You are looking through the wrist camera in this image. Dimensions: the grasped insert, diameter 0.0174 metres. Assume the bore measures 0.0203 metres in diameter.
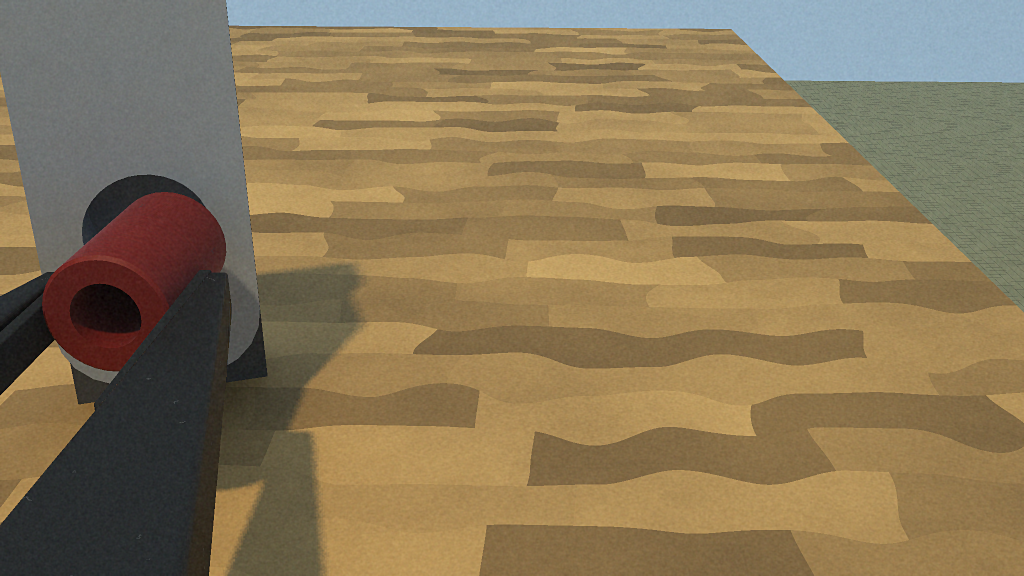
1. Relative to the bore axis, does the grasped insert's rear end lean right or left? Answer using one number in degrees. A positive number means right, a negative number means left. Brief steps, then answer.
Tip at (171, 243)
20 mm back along its center line: (126, 293)
If it were straight, that would be at (174, 291)
The difference has a component of 48.7 px left
At about 7.46 px/mm, that's 48.7 / 7.46 = 6.5 mm
Its rear end leans asin(6.5 / 20) = 19° that way, so its tip points right
Answer: -19

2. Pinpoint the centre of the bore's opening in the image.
(148, 234)

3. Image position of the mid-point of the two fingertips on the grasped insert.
(143, 287)

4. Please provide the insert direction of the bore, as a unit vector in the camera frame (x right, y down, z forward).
[-0.32, -0.38, 0.87]

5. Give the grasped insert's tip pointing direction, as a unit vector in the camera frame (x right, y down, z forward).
[0.01, -0.40, 0.92]

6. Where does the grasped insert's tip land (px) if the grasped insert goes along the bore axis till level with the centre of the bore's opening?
(171, 232)

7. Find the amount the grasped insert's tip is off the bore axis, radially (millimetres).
3.5 mm

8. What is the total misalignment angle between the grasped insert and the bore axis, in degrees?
19 degrees
